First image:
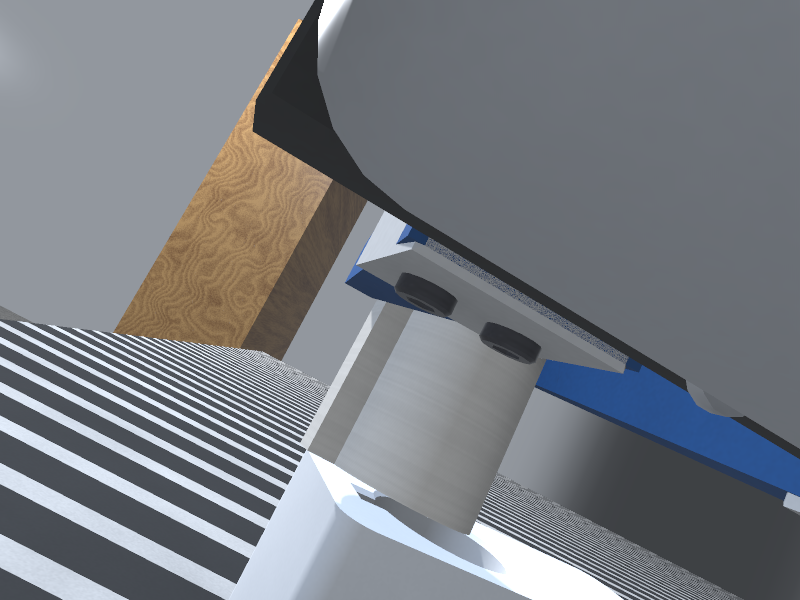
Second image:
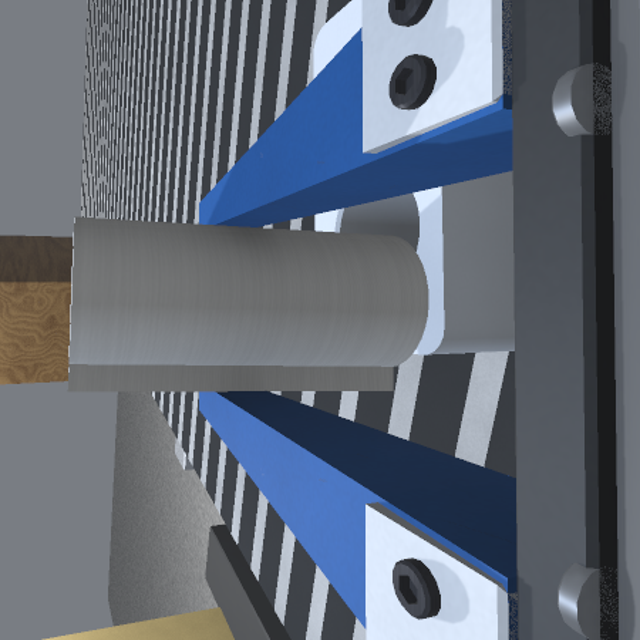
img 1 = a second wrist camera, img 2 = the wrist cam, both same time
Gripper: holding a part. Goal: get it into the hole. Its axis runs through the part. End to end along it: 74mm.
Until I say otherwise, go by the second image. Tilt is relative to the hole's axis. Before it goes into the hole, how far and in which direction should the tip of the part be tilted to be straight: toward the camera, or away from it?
6° away from the camera
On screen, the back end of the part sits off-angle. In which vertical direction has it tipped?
Up
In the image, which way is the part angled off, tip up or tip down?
Tip down
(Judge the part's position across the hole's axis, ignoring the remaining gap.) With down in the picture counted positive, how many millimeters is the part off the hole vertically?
17 mm
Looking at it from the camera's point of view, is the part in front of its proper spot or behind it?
front
